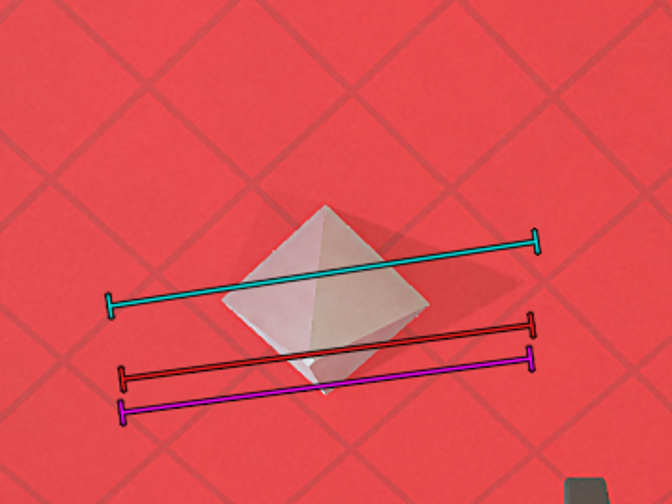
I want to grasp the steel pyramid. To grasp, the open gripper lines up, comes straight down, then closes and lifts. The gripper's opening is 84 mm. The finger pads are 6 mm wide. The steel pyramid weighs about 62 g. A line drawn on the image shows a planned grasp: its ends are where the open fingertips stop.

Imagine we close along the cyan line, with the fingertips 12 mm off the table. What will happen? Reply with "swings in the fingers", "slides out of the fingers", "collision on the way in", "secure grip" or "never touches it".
slides out of the fingers
